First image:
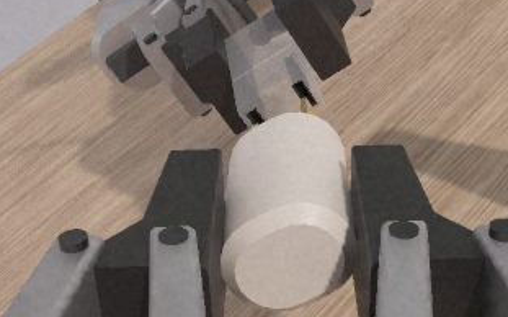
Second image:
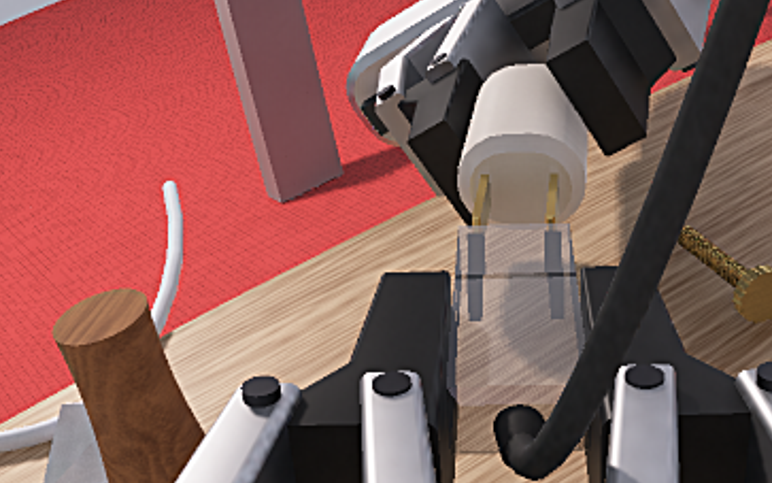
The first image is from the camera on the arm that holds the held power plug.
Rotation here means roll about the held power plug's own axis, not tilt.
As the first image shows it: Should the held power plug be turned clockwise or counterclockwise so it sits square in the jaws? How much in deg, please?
29 degrees clockwise

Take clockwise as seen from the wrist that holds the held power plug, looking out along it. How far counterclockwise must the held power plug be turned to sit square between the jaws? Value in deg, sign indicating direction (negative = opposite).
-29

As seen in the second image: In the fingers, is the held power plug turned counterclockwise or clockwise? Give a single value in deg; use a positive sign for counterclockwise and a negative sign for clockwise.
-29

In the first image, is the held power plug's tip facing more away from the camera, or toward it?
away
